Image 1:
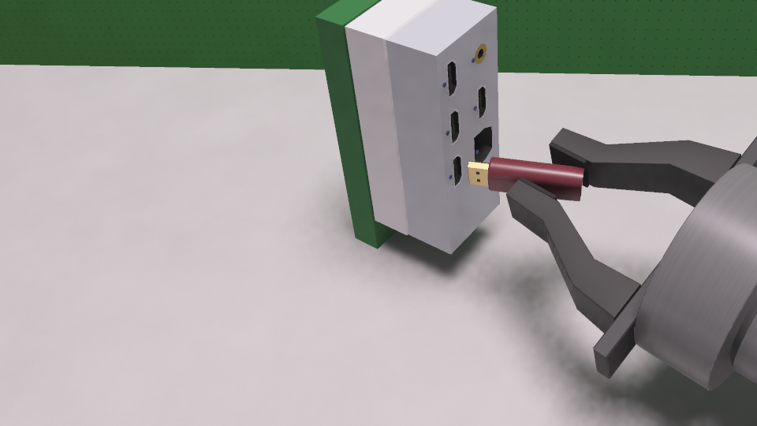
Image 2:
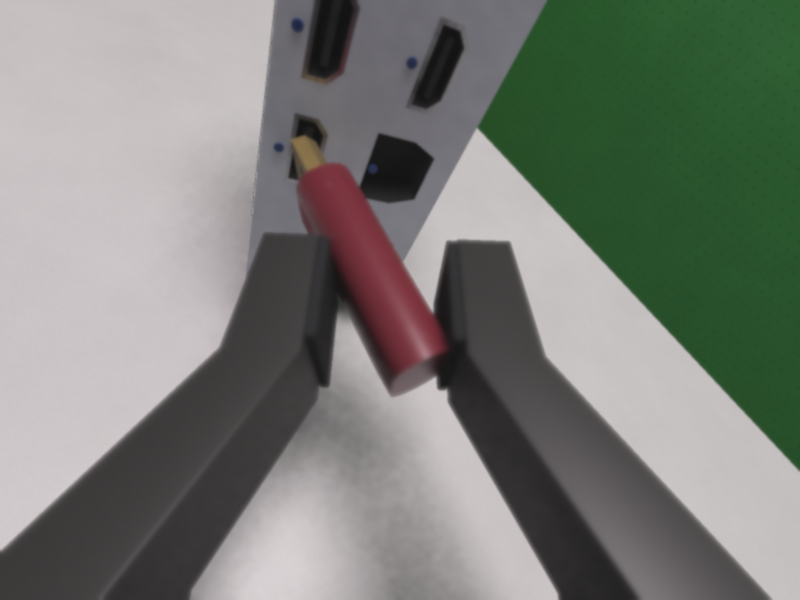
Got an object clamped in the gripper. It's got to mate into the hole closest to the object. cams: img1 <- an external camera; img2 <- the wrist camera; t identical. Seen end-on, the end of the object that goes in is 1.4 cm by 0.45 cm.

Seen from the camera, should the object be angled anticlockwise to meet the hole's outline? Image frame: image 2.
No

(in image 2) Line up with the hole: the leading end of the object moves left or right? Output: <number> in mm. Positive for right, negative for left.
-0.2

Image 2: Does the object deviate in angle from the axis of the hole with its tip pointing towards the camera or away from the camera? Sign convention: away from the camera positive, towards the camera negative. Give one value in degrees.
-5.9

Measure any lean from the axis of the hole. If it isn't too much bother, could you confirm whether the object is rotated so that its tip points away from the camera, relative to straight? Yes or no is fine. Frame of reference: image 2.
No

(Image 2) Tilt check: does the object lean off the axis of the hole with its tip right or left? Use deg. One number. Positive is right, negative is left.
-22.2

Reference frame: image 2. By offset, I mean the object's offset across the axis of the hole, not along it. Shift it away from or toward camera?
Away

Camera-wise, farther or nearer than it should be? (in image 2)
Nearer

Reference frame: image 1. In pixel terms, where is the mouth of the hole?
[457, 169]

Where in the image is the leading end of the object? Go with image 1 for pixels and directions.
[469, 171]

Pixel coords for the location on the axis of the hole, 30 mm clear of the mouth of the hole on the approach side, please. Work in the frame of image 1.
[517, 194]

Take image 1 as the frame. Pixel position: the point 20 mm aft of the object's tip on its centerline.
[516, 176]

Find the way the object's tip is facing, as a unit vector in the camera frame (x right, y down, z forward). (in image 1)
[-0.96, -0.13, 0.25]

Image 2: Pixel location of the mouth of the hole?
[305, 153]

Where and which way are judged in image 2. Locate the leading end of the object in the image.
[306, 163]

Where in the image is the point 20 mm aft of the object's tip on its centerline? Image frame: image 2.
[348, 241]

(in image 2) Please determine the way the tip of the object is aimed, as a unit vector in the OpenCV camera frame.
[-0.45, -0.81, 0.36]

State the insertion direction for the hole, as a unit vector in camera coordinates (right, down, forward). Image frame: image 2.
[-0.11, -0.82, 0.57]

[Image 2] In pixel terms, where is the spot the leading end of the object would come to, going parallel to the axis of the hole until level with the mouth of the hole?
[307, 144]

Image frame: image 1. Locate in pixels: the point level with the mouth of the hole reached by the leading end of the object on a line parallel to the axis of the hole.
[457, 166]

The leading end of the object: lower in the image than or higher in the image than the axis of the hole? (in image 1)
higher

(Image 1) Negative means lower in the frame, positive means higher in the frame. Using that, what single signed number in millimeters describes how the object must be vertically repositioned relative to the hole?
-1.4 mm

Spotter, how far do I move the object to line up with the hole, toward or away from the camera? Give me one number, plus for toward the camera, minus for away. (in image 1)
-1.6 mm

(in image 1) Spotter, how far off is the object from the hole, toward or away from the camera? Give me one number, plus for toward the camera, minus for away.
+1.6 mm
